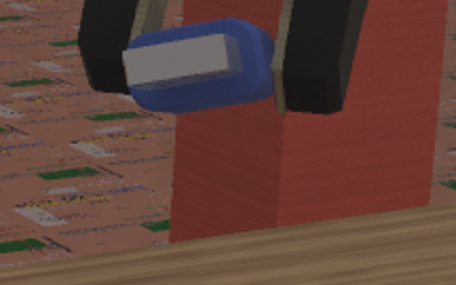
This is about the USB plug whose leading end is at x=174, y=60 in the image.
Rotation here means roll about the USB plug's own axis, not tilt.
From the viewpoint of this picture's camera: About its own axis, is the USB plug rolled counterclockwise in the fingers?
Yes
